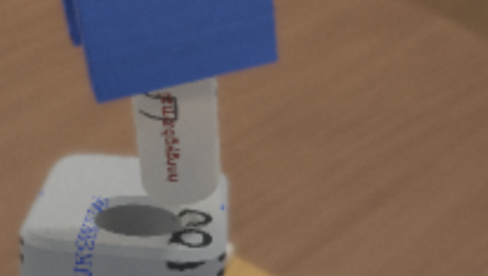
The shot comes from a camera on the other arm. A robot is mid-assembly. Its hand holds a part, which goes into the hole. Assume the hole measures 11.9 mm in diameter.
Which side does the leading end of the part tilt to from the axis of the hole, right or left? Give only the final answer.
right

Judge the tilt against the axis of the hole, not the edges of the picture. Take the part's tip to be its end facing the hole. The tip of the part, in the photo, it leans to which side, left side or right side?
right

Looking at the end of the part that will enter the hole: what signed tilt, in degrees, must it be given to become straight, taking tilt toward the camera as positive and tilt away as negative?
21°

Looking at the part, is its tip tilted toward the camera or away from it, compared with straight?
away

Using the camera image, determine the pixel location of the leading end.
[180, 180]

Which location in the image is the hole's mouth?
[138, 214]

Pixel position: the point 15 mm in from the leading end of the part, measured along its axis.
[173, 90]

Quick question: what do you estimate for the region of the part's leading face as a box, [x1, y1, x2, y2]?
[143, 155, 218, 206]

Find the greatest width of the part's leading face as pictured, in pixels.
76 px

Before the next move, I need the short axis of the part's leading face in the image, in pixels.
51 px

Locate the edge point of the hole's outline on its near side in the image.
[136, 233]

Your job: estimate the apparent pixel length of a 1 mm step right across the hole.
7.4

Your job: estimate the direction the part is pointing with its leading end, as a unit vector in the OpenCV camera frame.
[0.10, 0.76, 0.65]

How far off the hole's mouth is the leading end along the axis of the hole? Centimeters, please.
0.49 cm

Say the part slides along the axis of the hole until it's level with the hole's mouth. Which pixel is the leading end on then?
[178, 214]
